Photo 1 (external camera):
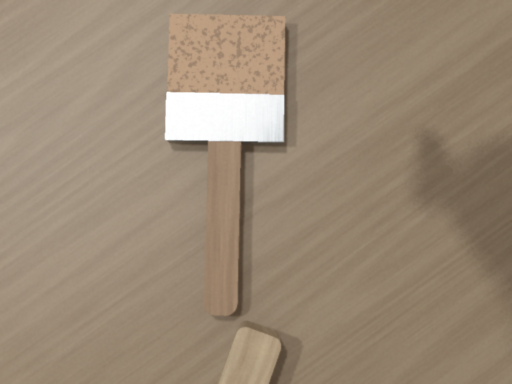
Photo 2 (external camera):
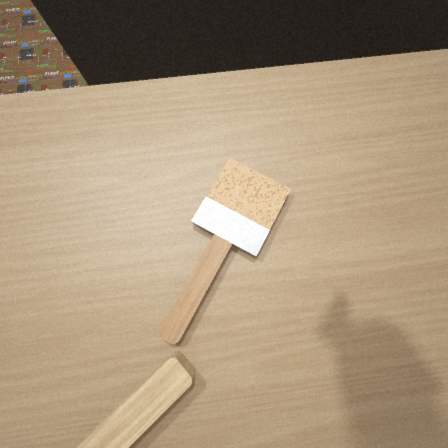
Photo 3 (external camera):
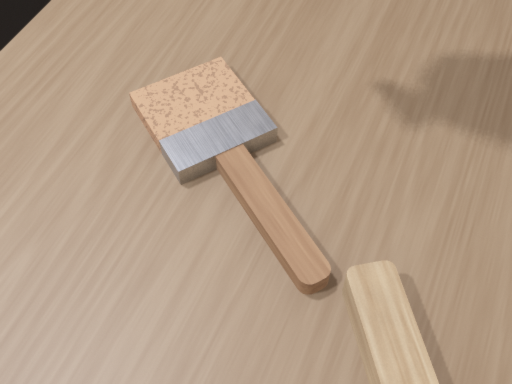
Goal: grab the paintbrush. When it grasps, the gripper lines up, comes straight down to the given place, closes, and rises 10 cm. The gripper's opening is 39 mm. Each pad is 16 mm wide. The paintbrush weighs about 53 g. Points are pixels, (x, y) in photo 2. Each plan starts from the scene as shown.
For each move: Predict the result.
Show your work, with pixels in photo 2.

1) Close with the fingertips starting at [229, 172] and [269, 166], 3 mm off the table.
Way in: a finger hits the paintbrush at [231, 175].
Answer: A finger hits the paintbrush on the way in.

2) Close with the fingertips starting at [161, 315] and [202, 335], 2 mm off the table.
Way in: clear.
The fingers overlap it by 10 mm from their tips.
Width at the pads: 18 mm
Once gripped, the pads press on it head-on.
Weight: about 53 g
Center of mass: [227, 231], 90 mm horizontally from the middle of where it's gripped
The pads can hold that.
Answer: It's held firmly, and lifts cleanly.

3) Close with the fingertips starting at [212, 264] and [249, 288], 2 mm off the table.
Way in: a finger hits the paintbrush at [214, 255].
Answer: A finger hits the paintbrush on the way in.

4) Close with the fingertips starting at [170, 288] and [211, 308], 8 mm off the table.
Way in: clear.
The fingers overlap it by 4 mm from their tips.
Width at the pads: 18 mm
Once gripped, the pads press on it head-on.
Weight: about 53 g
Center of mass: [227, 231], 67 mm horizontally from the middle of where it's gripped
The pads can hold that.
Answer: It's held firmly, and lifts cleanly.

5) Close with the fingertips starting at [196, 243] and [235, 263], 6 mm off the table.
Way in: clear.
The fingers overlap it by 6 mm from their tips.
Width at the pads: 18 mm
Once gripped, the pads press on it head-on.
Weight: about 53 g
Center of mass: [227, 231], 23 mm horizontally from the middle of where it's gripped
The pads can hold that.
Answer: It's held firmly, and lifts cleanly.

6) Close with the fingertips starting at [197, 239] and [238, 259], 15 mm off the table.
Way in: clear.
Between the pads: nothing. They close 3 mm short of it.
Answer: The fingers miss it, and close on air.
